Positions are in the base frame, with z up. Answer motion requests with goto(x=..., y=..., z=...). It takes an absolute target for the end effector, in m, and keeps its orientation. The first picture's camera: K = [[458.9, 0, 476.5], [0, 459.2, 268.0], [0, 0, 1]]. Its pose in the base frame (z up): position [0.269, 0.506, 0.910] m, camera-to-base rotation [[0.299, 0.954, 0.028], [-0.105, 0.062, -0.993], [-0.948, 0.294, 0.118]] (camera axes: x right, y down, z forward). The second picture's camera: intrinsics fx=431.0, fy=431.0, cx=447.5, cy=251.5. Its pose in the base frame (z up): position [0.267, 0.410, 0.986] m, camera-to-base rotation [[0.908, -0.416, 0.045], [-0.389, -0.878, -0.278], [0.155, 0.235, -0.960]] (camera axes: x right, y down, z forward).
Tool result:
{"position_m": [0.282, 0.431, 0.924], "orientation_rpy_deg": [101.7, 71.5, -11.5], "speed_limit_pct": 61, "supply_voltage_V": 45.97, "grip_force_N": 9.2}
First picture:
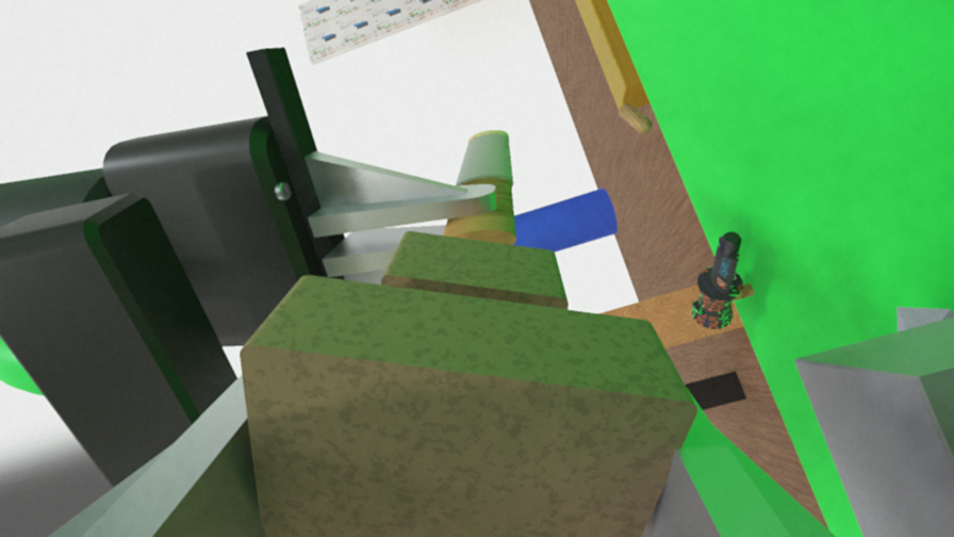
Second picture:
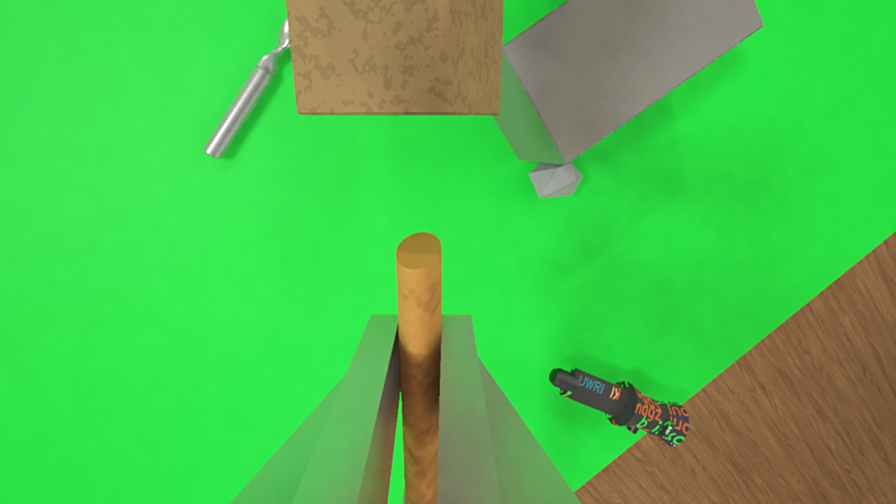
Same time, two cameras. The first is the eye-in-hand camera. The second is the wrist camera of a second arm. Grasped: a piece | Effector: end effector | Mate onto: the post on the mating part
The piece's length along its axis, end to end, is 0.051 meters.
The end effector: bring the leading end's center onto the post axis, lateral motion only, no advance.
goto(x=0.282, y=0.431, z=0.924)
